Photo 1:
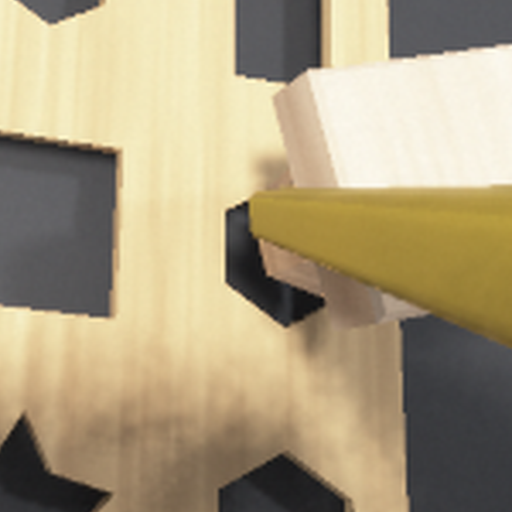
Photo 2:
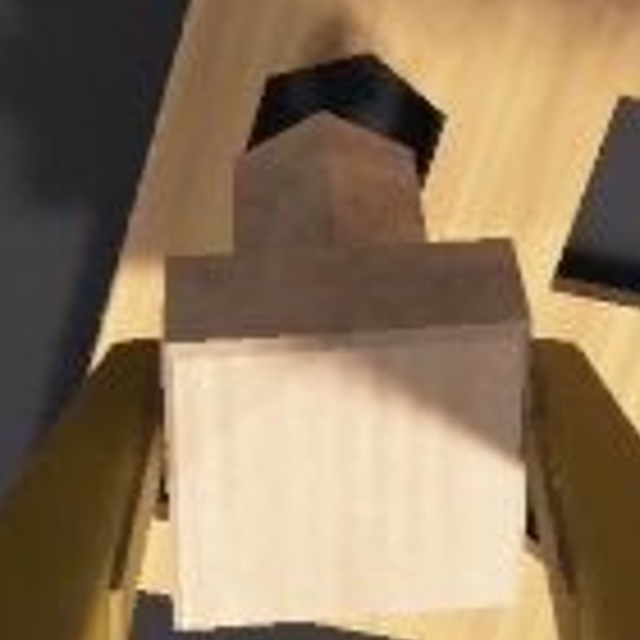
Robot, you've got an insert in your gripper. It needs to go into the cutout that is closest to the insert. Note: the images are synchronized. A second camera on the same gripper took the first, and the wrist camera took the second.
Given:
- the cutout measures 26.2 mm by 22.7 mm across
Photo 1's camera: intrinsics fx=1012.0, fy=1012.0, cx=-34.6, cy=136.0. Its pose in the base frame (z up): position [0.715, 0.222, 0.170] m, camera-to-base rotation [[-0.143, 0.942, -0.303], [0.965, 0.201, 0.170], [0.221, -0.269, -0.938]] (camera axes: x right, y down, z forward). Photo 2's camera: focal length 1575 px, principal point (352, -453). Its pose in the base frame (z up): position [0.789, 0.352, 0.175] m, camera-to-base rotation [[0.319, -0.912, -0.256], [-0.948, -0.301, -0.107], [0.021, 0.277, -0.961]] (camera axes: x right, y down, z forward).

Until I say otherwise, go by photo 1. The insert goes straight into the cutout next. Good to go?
Not yet. Tilt the insert's tail end 3° away from the viewer, pivoting on its leading end. Turn it 15° clockwise, as seen from its tail end. Move the insert 2.3 mm toward the bottom of the picture and 3.0 mm toward the viewer. Then push it straight in.

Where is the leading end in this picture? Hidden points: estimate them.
(311, 231)

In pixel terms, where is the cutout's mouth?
(285, 254)

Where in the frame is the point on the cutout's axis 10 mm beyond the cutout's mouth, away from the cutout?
(315, 244)

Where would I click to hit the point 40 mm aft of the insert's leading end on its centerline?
(454, 175)

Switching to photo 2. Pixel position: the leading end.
(322, 191)

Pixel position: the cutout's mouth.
(343, 141)

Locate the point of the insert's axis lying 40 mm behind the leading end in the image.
(348, 477)

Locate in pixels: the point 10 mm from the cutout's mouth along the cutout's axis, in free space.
(344, 196)

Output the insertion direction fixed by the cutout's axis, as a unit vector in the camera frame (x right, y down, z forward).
[-0.02, -0.28, 0.96]

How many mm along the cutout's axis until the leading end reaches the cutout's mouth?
5.6 mm

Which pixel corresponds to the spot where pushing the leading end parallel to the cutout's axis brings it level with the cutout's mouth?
(322, 160)

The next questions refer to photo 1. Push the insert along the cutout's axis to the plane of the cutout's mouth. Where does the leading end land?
(294, 237)

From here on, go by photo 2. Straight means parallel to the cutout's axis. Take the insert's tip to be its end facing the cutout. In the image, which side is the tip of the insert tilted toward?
Left
